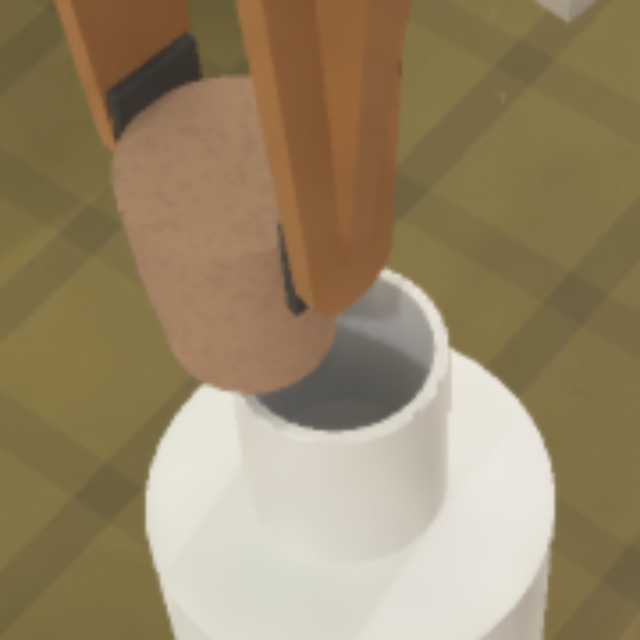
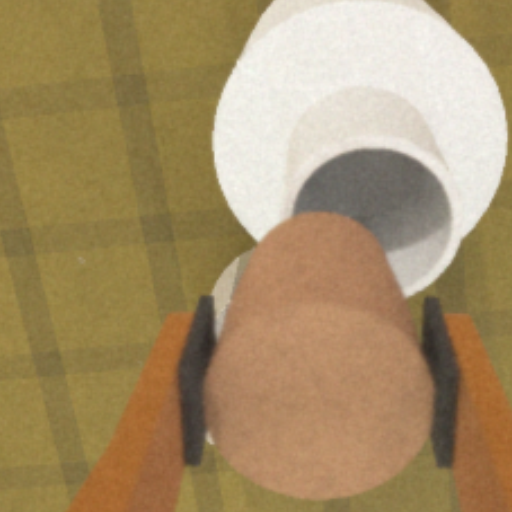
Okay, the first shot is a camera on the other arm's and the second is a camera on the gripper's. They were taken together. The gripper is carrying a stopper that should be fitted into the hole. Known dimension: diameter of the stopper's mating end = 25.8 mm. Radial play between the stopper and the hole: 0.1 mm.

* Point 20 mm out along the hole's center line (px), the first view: [328, 254]
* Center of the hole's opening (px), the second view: [371, 223]
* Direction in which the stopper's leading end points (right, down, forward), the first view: [0.02, 0.48, 0.88]

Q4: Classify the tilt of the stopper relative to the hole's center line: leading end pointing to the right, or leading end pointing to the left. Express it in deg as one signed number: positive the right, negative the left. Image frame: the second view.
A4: 0.0
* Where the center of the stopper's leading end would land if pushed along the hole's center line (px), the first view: [255, 344]

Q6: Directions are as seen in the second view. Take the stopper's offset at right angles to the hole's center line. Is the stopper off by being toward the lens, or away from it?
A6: Away from the lens, 6.2 mm.

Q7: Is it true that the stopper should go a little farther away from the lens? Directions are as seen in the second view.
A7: No
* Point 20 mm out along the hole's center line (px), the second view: [381, 285]
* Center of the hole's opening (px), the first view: [337, 348]
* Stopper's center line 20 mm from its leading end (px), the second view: [318, 349]
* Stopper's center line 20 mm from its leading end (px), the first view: [237, 226]
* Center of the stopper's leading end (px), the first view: [252, 324]
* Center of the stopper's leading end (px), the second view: [318, 276]
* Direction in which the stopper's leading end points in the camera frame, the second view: [0.01, -0.30, 0.95]
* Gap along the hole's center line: 4.6 mm
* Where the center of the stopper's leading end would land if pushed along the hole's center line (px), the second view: [318, 262]
